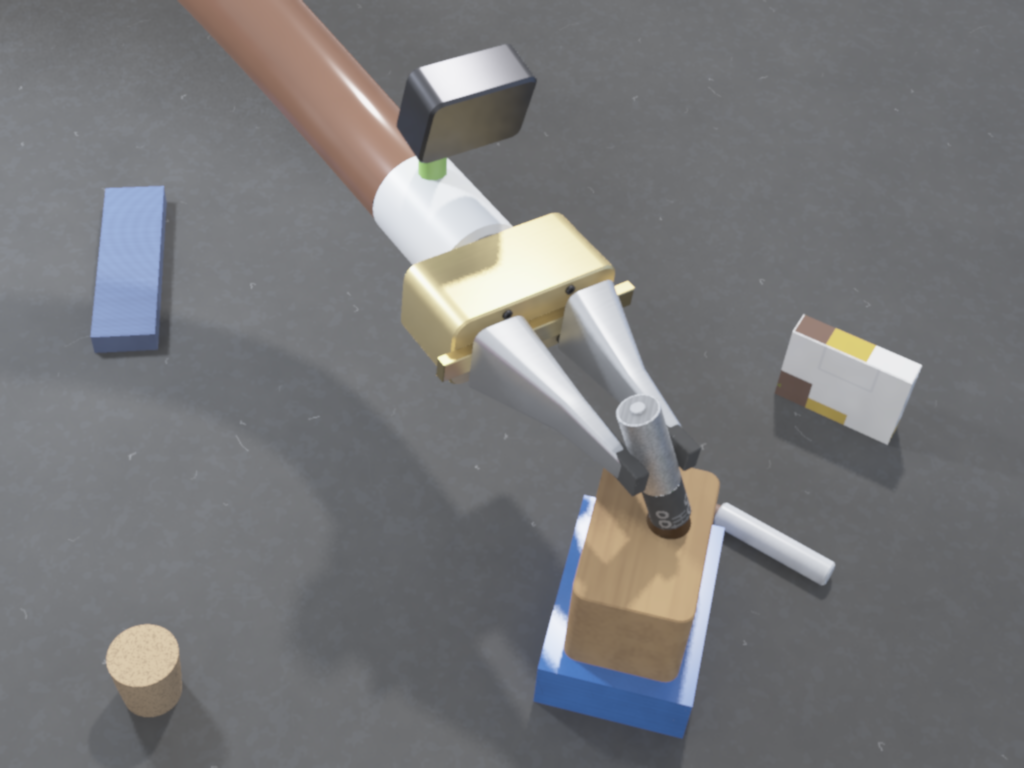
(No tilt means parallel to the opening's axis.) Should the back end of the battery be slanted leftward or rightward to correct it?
It should be slanted rightward.
